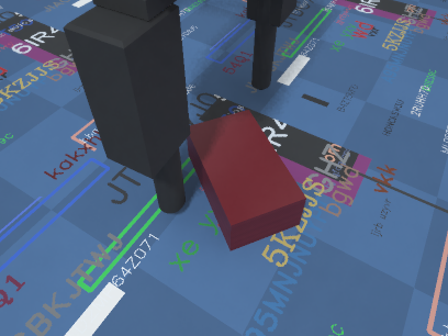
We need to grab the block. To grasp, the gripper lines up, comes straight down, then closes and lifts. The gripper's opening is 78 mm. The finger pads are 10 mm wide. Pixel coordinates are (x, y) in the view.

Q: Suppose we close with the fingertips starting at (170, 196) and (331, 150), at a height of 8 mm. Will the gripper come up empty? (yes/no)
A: no
